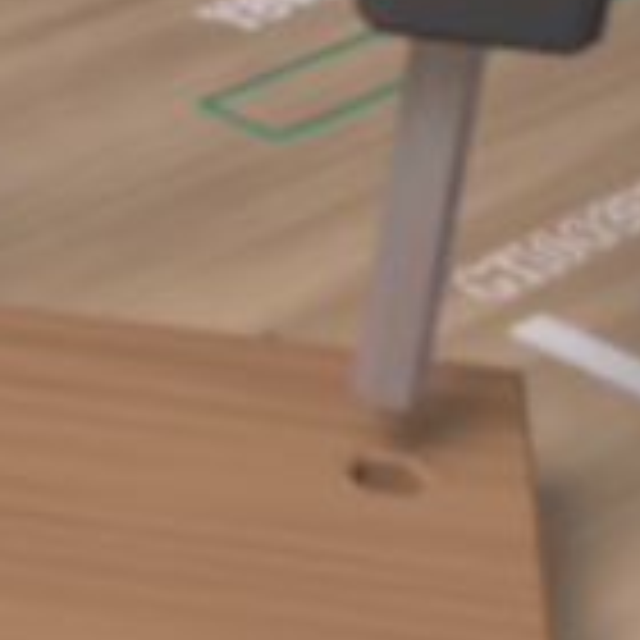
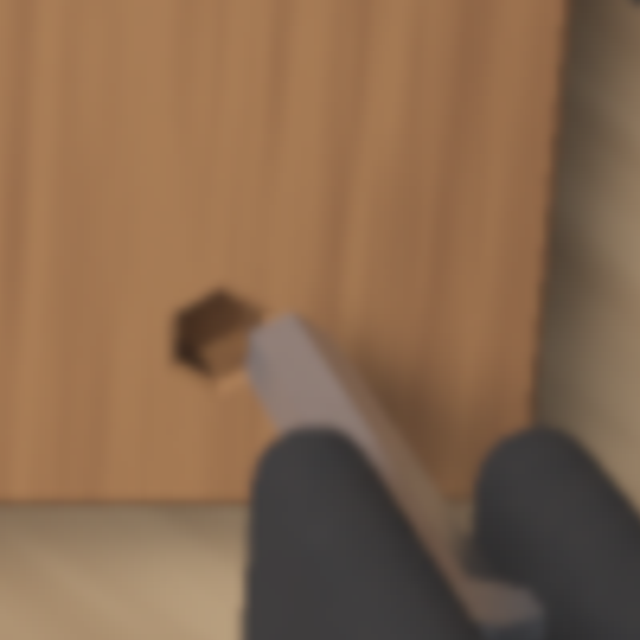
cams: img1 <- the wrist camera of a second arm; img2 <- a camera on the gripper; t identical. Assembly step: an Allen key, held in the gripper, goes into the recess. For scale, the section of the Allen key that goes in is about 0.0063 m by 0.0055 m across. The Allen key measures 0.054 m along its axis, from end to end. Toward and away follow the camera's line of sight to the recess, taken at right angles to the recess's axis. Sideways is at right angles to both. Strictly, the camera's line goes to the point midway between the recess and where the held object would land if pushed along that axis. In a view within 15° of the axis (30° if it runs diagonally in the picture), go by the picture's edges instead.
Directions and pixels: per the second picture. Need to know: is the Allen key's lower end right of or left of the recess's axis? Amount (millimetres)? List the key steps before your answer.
Tip at [287, 353], recess at [221, 340]
Gap along the axis ≈ 5.8 mm
Pushed straight in, it lands at [269, 325]
Its miss has a component of 48.9 px right
Scale that way ≈ 14.39 px/mm
Offset = 48.9 / 14.39 = 3.4 mm
Final answer: 3.4 mm right
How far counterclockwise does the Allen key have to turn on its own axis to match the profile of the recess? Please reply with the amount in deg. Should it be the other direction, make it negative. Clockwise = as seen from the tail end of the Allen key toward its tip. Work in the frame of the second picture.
+1
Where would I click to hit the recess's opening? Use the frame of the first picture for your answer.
[389, 473]
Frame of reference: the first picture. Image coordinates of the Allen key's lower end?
[387, 395]
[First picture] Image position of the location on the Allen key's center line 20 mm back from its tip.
[423, 189]
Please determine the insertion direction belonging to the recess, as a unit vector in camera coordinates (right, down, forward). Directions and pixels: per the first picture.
[-0.04, 0.82, 0.57]
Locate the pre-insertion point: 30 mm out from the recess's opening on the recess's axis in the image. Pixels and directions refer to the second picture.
[315, 505]
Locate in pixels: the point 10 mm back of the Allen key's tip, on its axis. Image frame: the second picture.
[316, 400]
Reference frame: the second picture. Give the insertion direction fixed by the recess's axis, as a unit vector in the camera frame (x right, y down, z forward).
[0.02, -0.31, 0.95]
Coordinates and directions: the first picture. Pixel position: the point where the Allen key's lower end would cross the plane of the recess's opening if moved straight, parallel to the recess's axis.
[375, 452]
